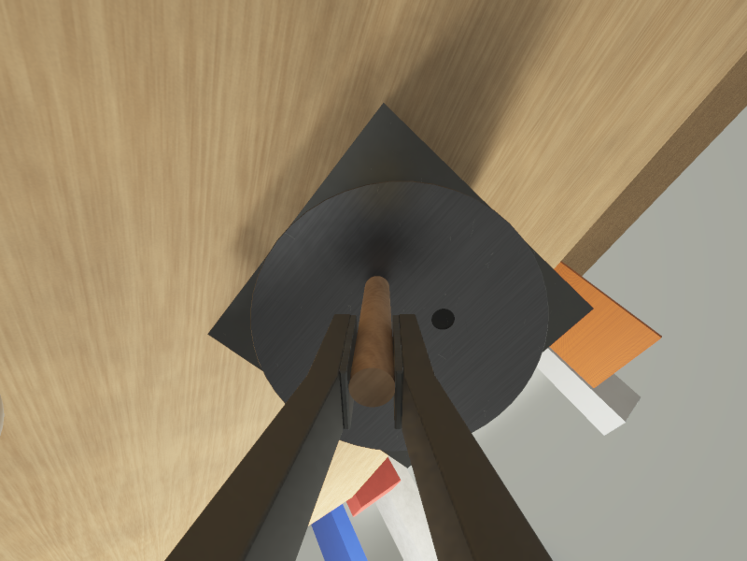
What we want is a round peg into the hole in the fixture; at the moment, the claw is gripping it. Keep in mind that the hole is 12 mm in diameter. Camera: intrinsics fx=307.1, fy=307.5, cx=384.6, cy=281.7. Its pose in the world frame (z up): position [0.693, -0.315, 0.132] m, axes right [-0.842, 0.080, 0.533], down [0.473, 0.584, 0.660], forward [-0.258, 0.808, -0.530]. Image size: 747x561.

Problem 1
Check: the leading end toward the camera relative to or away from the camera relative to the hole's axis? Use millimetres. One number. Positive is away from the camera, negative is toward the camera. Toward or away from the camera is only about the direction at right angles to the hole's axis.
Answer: -26

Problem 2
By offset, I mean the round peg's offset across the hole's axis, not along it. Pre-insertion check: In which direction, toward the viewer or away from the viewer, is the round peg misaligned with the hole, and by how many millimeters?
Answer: Toward the viewer, 26 mm

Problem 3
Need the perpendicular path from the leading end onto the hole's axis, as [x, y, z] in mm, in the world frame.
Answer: [-21.4, 18.4, 27.0]

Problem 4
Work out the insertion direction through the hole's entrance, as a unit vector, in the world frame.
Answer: [-0.39, 0.58, -0.71]

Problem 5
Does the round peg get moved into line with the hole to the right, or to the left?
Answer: right

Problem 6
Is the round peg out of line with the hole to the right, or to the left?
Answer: left
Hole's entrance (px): (443, 319)
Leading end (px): (377, 287)
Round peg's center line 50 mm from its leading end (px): (374, 339)
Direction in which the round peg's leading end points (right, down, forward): [-0.01, -0.32, 0.95]
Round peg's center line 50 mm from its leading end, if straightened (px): (373, 338)
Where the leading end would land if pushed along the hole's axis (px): (377, 283)
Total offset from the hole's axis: 39 mm
